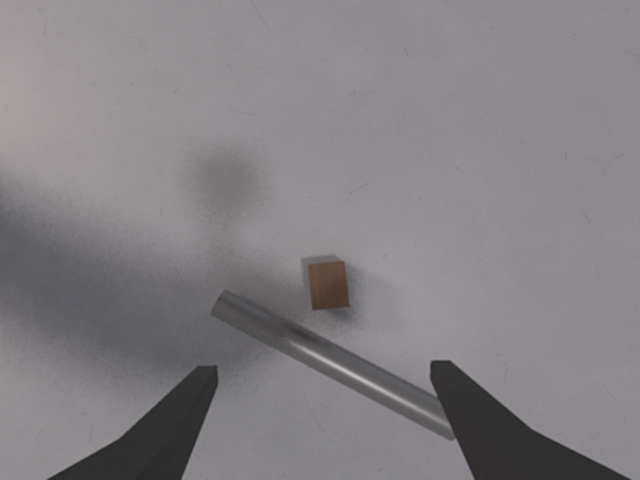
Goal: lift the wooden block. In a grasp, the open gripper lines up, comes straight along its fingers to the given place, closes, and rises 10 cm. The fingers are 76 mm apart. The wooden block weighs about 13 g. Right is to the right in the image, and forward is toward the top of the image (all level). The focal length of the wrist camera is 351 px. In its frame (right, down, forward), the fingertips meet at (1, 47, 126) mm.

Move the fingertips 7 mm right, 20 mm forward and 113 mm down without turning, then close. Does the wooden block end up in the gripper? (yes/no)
yes

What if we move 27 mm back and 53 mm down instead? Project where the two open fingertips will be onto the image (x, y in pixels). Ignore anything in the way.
(248, 391) and (398, 388)

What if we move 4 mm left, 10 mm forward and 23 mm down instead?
(225, 330) and (403, 326)

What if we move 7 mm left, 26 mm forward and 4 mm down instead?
(201, 298) and (405, 294)

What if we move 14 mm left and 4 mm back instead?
(180, 385) and (392, 380)

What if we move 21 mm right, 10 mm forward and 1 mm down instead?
(276, 344) and (485, 340)

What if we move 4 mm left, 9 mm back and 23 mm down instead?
(223, 376) and (403, 372)

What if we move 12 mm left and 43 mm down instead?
(218, 343) and (376, 339)

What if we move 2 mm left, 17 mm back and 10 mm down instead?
(220, 408) and (417, 403)
